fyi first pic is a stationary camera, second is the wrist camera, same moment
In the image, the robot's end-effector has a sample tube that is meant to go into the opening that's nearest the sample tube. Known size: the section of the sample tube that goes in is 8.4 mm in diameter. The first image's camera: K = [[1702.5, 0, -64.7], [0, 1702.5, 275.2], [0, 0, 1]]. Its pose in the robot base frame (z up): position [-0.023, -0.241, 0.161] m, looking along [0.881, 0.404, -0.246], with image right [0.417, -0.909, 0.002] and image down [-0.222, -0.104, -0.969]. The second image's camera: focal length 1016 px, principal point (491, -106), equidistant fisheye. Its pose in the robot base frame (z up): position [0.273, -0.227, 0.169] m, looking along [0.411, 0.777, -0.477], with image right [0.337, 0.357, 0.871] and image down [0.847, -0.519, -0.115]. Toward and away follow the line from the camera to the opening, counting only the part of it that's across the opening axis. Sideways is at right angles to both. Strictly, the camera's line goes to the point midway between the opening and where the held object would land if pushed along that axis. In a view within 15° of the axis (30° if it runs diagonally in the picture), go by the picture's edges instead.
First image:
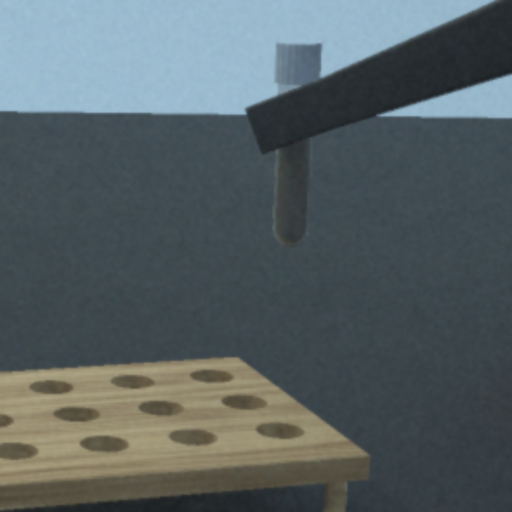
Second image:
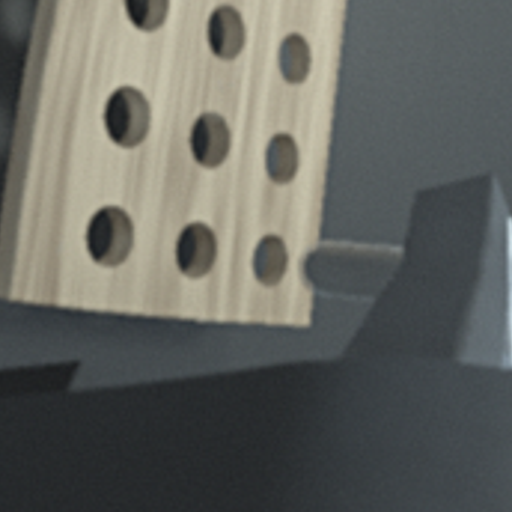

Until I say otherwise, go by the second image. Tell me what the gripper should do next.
It's lined up and straight, so guide it straight in.
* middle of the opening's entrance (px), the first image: (280, 430)
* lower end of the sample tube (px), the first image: (289, 246)
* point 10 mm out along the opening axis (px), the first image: (282, 391)
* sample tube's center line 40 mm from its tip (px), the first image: (297, 78)
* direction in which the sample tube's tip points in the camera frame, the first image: [0.01, 0.97, 0.25]
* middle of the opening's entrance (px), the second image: (110, 236)
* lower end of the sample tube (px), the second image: (303, 265)
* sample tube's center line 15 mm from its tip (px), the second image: (384, 274)
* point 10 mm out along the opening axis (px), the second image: (146, 242)
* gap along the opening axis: 46.4 mm
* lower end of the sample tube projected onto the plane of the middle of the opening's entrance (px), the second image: (110, 236)
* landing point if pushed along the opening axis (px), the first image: (279, 430)
